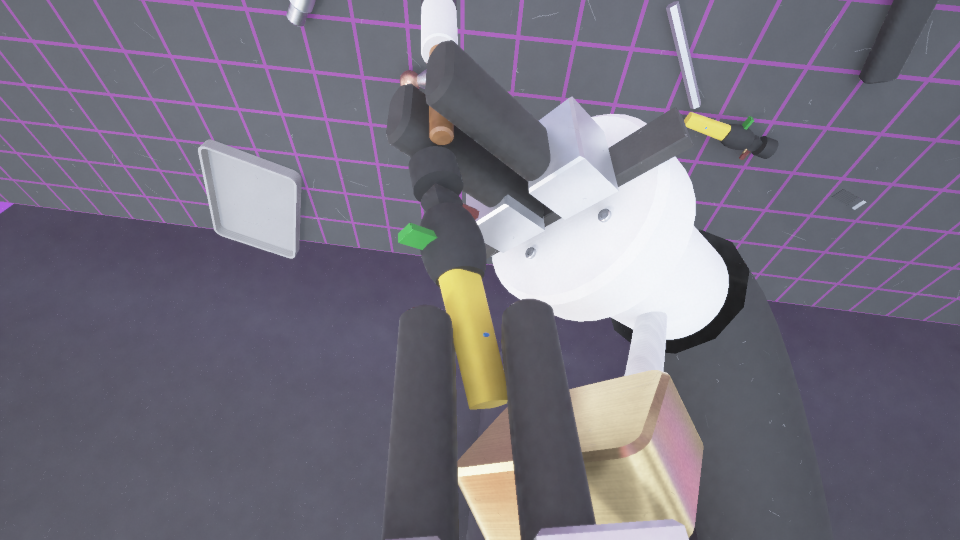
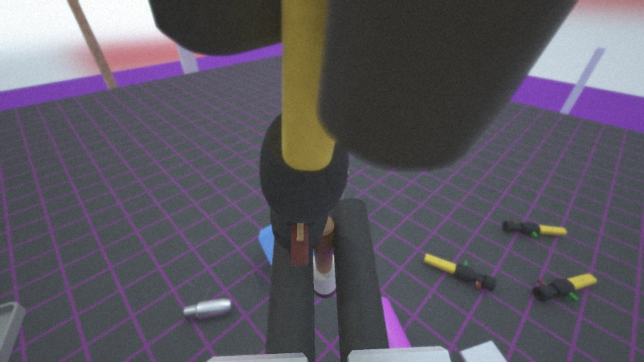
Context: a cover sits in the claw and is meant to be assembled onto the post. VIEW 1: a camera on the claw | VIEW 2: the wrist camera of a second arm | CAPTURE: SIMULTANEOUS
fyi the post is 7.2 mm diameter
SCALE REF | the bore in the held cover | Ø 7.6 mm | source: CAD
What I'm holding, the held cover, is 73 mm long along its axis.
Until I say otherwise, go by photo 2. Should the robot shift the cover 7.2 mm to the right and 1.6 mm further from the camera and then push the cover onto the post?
Not yet. Tilt the cover's rear end 7 deg to the left and 7 deg further from the camera, pivoting on its leading end. Then make that move, and guide it straight on.
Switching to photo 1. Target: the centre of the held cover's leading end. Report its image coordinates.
[432, 164]
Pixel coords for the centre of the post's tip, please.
[441, 138]
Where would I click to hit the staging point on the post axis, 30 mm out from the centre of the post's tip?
[443, 222]
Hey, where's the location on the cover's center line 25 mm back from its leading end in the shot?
[448, 230]
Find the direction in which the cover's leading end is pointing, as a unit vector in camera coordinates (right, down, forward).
[-0.23, -0.86, 0.45]
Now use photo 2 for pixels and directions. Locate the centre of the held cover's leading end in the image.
[298, 225]
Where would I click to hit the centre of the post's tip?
[322, 223]
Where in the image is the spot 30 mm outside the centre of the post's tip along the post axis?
[319, 160]
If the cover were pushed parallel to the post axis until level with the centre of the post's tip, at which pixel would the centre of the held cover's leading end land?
[299, 231]
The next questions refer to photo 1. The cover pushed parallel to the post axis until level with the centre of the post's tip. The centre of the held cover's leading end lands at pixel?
[432, 154]
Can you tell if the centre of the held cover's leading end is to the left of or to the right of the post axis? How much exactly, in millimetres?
2.8 mm left
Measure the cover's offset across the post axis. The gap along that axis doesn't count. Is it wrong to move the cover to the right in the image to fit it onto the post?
No
